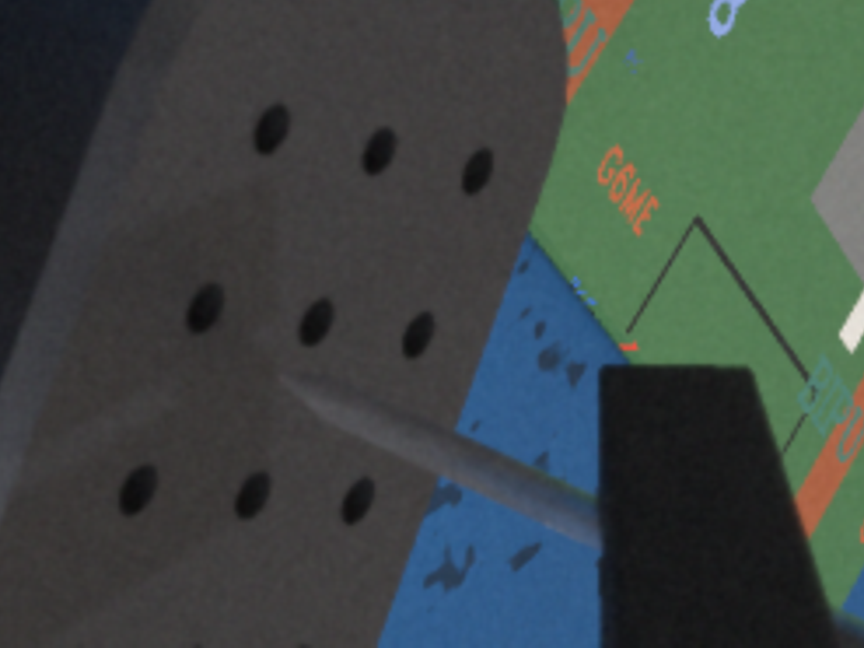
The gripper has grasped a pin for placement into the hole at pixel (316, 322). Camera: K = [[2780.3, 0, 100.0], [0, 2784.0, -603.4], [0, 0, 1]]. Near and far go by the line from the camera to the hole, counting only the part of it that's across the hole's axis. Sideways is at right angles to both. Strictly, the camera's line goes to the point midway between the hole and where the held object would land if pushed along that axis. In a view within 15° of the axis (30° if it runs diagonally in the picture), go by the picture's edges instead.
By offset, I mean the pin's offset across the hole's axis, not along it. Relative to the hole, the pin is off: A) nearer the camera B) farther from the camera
A
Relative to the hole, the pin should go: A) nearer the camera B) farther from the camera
B
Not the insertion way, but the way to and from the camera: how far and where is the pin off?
3 mm too close to the camera
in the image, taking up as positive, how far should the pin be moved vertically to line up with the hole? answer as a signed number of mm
+3 mm
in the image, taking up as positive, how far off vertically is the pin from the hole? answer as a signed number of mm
-3 mm
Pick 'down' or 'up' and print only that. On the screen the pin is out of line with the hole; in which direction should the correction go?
up
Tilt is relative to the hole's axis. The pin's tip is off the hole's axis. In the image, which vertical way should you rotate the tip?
Up
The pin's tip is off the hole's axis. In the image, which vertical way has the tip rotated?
Down
